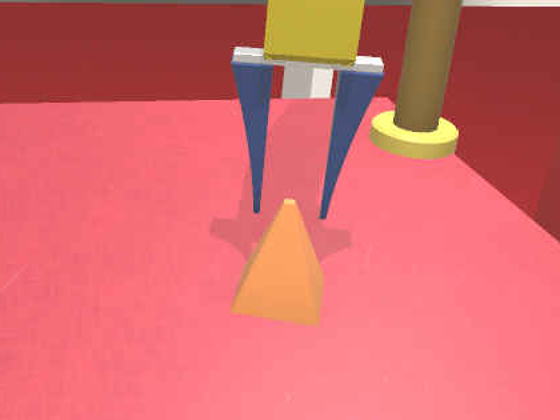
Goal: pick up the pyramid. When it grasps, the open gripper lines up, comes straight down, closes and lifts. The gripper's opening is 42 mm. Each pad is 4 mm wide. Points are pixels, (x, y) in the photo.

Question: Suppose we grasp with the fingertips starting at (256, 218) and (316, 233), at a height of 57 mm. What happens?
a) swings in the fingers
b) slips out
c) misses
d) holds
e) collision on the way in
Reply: d
